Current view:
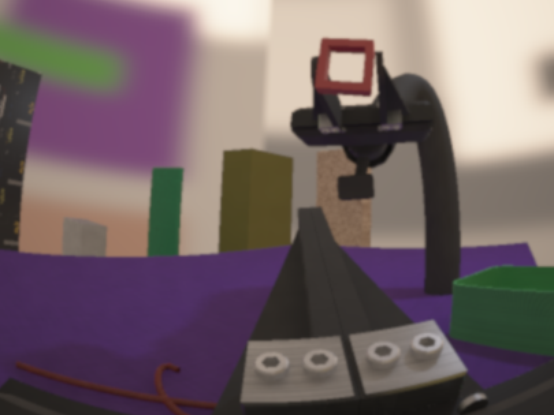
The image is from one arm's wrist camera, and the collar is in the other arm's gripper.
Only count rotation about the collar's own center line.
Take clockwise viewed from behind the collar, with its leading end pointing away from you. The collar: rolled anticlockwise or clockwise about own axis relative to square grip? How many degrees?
Anticlockwise, 7.6°
